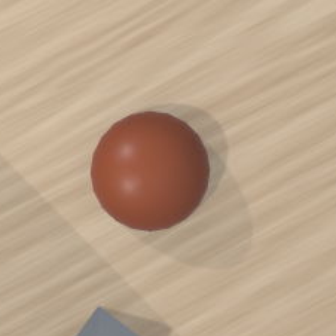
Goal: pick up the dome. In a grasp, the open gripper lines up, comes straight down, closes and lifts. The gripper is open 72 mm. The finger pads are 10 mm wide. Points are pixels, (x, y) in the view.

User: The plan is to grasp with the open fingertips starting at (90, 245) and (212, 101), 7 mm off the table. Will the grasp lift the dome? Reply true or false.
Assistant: true
